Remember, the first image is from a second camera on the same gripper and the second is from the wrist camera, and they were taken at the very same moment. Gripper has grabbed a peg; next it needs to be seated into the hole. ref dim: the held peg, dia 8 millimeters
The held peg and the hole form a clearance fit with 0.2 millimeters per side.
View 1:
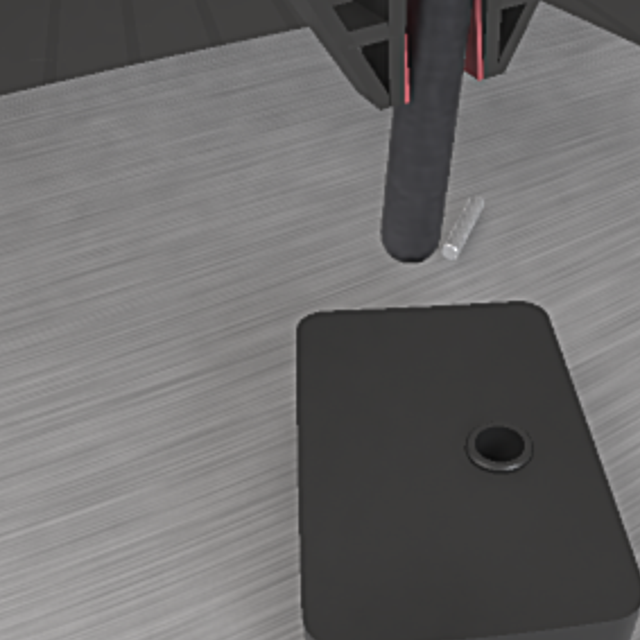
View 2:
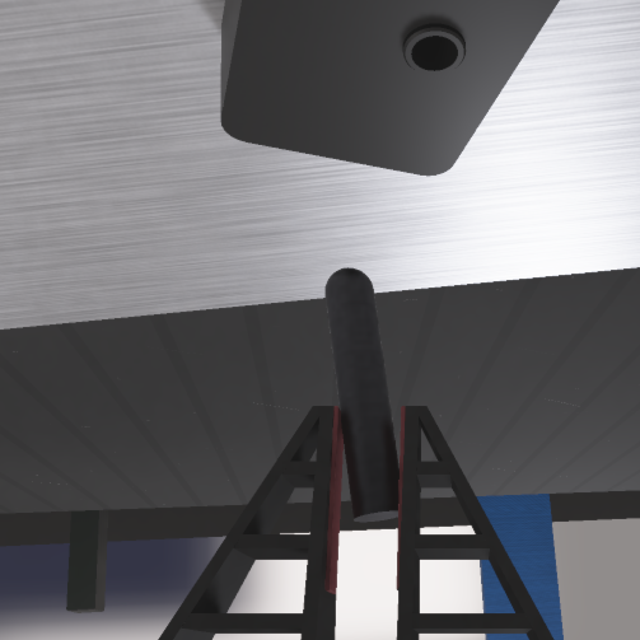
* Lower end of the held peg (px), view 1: (407, 258)
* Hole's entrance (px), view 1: (499, 444)
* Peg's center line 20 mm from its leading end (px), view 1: (423, 123)
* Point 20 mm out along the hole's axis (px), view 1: (508, 354)
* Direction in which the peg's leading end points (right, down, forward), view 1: [-0.11, 0.90, 0.42]
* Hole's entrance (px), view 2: (434, 53)
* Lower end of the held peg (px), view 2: (346, 270)
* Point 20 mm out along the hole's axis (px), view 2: (441, 150)
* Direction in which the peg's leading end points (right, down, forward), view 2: [-0.16, -0.96, 0.22]
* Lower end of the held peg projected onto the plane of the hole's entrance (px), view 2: (338, 52)
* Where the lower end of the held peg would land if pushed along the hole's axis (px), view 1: (404, 474)

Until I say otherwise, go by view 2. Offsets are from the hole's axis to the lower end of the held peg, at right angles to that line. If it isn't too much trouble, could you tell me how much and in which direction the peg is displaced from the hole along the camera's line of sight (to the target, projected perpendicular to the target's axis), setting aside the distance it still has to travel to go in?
0.7 mm toward the camera

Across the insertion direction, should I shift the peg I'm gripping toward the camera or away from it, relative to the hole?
I should shift it away from the camera.

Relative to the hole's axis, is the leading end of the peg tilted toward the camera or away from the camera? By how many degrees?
1 degree toward

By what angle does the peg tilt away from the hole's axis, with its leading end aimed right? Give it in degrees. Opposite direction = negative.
-5
